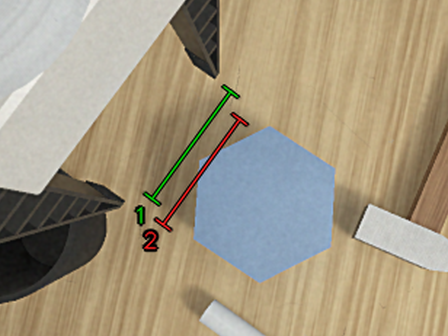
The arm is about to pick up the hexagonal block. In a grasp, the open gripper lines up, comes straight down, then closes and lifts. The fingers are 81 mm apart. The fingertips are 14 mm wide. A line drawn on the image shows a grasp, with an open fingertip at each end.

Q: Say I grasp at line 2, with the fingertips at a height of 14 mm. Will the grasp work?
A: No.
